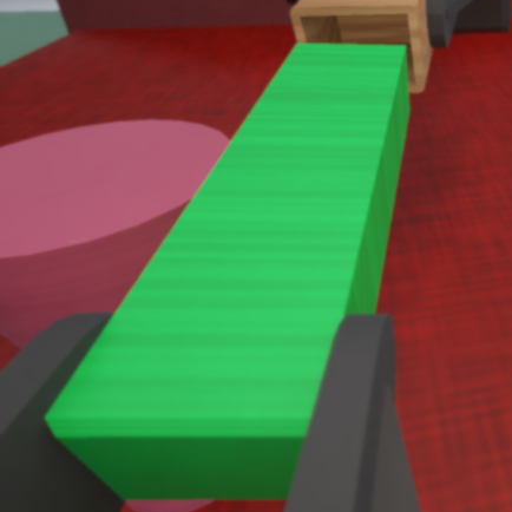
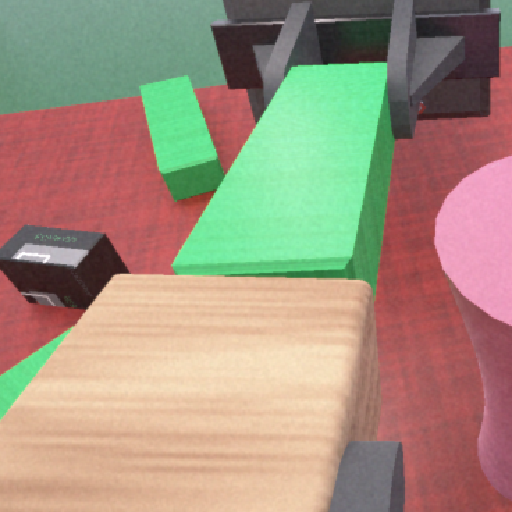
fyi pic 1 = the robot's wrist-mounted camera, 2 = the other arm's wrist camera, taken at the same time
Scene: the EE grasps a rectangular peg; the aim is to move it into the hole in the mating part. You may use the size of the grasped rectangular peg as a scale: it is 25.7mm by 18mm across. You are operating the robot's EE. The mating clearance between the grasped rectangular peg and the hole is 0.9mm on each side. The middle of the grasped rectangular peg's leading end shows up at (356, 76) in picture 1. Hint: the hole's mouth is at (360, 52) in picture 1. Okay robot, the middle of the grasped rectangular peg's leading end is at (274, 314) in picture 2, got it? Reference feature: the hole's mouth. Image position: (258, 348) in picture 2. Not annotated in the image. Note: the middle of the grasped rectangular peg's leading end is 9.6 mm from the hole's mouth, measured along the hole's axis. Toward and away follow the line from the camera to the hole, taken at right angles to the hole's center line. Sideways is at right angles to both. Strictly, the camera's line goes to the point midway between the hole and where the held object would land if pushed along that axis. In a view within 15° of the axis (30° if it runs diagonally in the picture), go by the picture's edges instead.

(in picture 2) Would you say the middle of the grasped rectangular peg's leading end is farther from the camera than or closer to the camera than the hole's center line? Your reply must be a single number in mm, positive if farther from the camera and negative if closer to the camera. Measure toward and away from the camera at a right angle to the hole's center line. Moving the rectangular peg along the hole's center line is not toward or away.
2

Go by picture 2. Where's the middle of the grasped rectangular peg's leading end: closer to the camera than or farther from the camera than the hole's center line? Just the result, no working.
farther

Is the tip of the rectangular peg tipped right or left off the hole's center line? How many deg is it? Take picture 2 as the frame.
2 deg right

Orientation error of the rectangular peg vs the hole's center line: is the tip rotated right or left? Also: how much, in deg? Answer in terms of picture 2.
2 deg right

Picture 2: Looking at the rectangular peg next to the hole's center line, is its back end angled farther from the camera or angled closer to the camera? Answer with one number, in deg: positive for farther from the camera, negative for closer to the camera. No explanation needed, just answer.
1

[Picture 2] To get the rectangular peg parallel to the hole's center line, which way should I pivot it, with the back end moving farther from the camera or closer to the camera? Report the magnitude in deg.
1 deg closer

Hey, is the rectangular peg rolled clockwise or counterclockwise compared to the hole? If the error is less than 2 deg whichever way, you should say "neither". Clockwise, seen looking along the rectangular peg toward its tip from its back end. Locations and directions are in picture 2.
clockwise

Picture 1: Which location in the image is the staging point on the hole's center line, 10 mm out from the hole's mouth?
(352, 68)

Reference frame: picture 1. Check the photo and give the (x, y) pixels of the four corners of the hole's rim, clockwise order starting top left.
(299, 16), (407, 13), (416, 85), (317, 87)

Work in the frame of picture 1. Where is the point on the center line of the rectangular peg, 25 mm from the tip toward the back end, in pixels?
(336, 130)

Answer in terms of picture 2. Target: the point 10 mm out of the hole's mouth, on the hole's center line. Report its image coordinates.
(277, 300)

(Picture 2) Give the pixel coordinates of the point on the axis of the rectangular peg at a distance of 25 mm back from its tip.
(304, 224)

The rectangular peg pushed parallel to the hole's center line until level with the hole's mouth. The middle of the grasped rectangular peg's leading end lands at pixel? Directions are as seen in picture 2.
(256, 360)

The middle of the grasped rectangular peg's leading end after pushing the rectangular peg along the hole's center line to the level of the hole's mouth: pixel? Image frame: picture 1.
(364, 60)
